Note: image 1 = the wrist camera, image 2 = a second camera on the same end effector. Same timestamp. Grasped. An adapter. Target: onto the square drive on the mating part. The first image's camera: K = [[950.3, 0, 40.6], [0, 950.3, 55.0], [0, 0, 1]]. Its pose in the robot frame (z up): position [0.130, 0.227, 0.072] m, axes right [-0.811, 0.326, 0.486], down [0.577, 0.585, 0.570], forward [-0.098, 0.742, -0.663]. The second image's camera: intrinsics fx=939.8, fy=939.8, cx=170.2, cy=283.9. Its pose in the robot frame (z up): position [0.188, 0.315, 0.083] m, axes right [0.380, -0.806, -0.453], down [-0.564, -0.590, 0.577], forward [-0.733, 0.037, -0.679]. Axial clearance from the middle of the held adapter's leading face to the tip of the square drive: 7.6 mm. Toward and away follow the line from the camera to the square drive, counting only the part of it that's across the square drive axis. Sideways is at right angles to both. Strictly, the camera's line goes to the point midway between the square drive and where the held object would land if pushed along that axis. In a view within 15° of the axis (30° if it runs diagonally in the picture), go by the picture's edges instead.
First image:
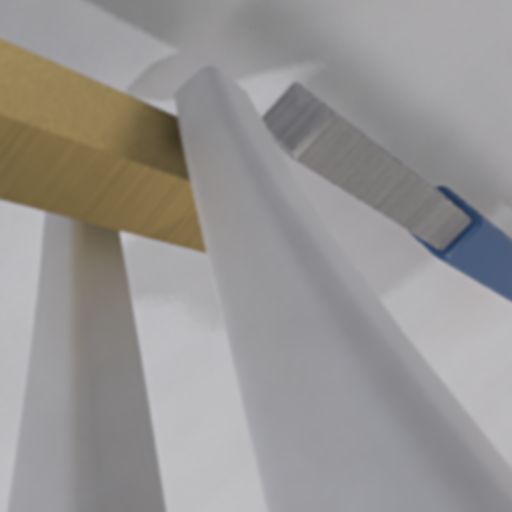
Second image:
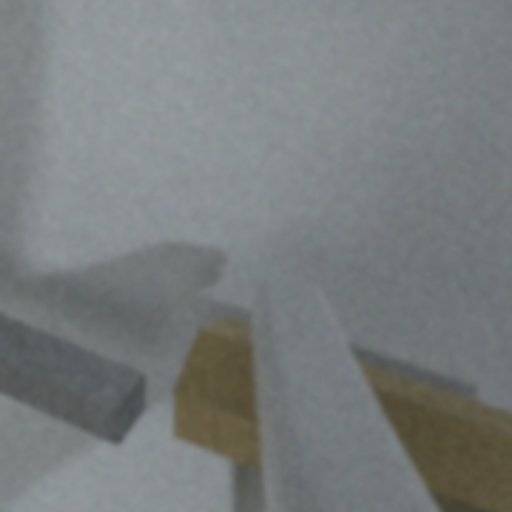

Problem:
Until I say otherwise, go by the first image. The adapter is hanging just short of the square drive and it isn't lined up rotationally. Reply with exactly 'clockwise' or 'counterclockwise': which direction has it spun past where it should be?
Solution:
counterclockwise
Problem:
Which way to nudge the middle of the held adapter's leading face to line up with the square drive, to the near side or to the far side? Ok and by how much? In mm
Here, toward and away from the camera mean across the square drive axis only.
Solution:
1.3 mm to the near side
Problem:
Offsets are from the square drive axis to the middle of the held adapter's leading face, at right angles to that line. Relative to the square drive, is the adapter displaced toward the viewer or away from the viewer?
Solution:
Away from the viewer
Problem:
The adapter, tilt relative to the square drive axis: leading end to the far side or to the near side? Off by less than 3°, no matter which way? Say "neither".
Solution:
neither
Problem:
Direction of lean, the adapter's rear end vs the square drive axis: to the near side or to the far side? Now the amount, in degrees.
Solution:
1° to the far side
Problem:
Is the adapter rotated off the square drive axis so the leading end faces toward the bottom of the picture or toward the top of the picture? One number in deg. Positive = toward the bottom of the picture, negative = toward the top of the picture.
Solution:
-4
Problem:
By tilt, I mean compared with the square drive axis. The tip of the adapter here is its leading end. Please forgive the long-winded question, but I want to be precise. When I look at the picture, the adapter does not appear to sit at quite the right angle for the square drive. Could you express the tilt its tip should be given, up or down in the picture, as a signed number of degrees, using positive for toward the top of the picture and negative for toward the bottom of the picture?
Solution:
-4°
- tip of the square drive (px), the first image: (292, 118)
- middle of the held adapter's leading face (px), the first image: (193, 191)
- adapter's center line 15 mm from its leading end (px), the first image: (105, 161)
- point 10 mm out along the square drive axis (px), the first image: (250, 89)
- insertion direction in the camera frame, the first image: [0.60, 0.33, 0.73]
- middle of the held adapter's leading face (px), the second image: (197, 374)
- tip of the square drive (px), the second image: (134, 411)
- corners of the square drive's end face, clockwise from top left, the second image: (146, 379), (144, 410), (121, 443), (122, 411)
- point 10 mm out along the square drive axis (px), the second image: (215, 446)
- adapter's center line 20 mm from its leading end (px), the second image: (394, 446)
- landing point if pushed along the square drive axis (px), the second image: (130, 346)
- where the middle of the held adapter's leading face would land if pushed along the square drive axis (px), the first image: (228, 207)
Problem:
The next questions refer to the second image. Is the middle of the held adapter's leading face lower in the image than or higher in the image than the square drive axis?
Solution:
higher
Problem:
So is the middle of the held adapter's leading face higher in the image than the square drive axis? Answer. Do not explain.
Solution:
yes
